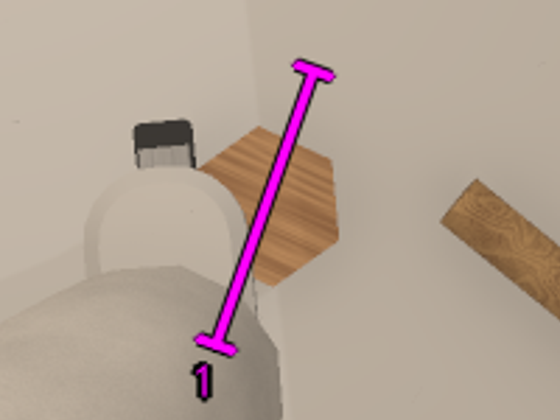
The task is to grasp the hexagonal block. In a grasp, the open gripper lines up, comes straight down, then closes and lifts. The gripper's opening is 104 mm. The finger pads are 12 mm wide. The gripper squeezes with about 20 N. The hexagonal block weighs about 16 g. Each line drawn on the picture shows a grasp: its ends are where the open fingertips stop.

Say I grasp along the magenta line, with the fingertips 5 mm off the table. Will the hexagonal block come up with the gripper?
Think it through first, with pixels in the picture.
Open fingertips: [216, 344] and [313, 70]
Way in: clear.
The fingers overlap it by 8 mm from their tips.
Width at the pads: 50 mm
Once gripped, the pads press on it about 5° from head-on.
Weight: about 16 g
Center of mass: [266, 207], 0 mm horizontally from the middle of where it's gripped
The pads can hold that.
Answer: Yes.
